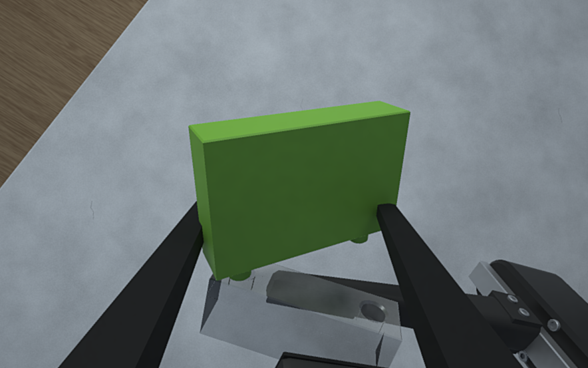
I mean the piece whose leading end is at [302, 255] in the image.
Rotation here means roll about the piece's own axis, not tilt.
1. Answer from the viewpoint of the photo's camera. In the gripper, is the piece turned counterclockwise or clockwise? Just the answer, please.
counterclockwise
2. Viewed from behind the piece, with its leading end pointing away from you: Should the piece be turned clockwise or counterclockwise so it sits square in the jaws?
clockwise
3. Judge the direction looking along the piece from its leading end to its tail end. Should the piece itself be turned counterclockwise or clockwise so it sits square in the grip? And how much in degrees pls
counterclockwise, 27.9 degrees
